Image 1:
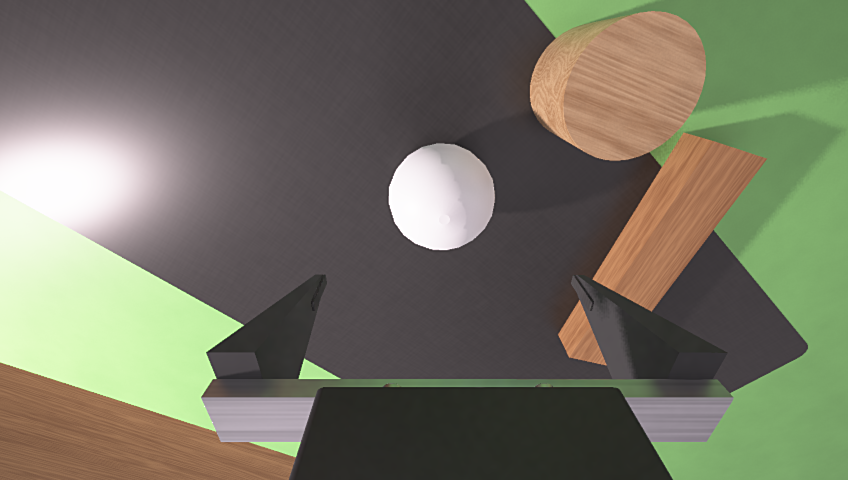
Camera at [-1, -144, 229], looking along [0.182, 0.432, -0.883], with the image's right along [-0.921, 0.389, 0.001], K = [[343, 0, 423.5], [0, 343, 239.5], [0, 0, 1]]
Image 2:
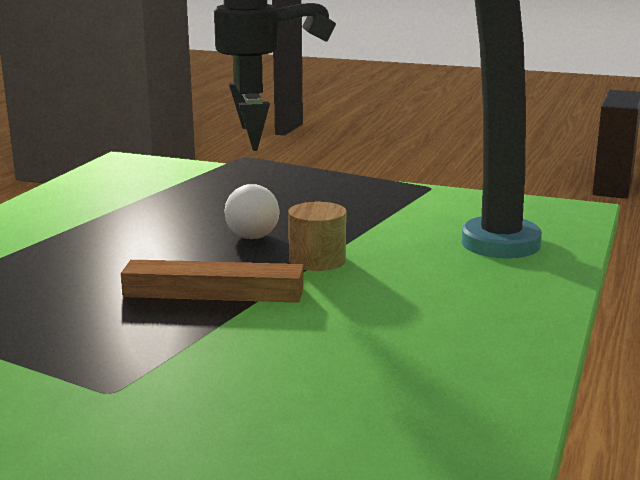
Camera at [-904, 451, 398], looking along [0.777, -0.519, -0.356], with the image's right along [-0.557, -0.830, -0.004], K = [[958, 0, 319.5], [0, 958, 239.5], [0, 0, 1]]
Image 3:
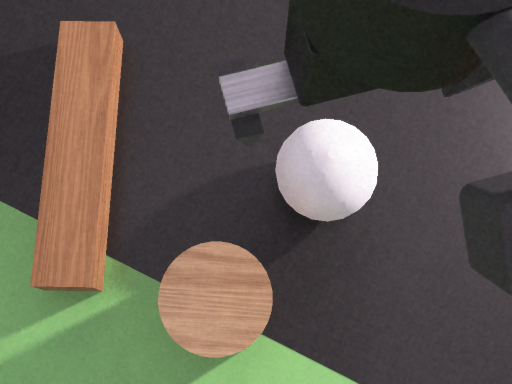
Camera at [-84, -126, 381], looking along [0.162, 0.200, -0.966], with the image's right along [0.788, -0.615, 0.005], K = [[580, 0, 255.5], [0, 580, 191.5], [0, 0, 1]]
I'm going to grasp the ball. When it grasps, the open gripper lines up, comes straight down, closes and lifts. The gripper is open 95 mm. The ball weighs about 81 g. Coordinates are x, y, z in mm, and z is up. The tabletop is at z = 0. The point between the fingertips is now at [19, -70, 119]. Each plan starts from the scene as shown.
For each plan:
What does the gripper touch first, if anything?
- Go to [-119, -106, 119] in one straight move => Nothing
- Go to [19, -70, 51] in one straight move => Nothing
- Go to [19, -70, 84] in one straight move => Nothing
